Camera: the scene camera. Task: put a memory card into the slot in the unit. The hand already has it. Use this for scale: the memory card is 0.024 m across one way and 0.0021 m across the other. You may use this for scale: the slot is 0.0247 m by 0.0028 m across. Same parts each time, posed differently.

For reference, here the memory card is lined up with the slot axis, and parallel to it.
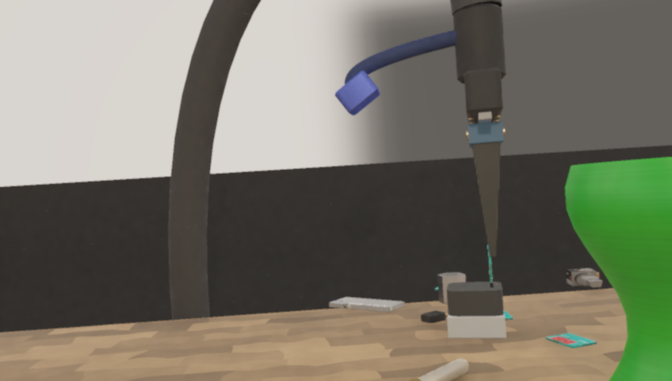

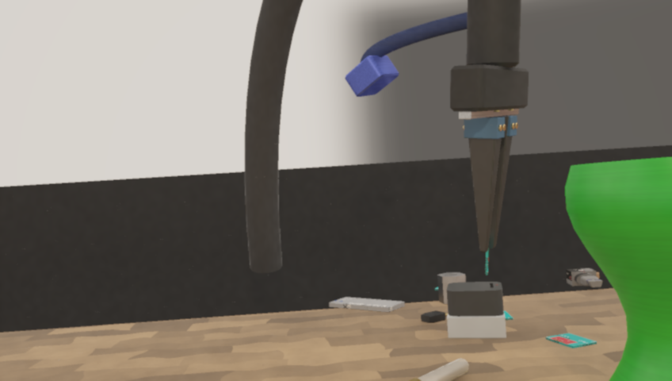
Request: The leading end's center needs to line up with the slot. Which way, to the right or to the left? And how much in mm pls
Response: 3 mm right
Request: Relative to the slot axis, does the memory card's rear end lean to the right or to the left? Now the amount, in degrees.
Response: 4.7° right
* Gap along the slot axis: 13 mm

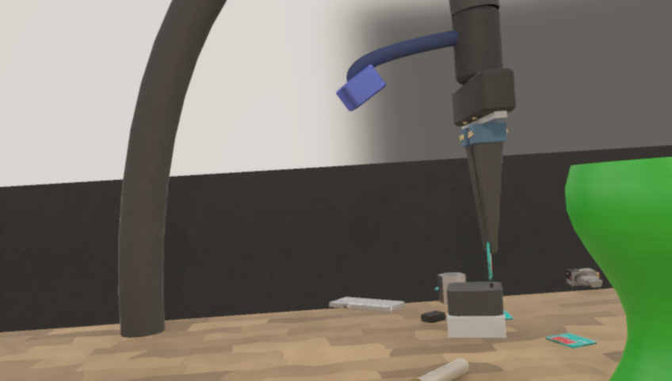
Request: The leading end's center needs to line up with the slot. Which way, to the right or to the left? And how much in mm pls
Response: 0 mm
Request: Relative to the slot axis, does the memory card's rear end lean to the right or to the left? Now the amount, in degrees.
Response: 0.0°
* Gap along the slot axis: 6 mm
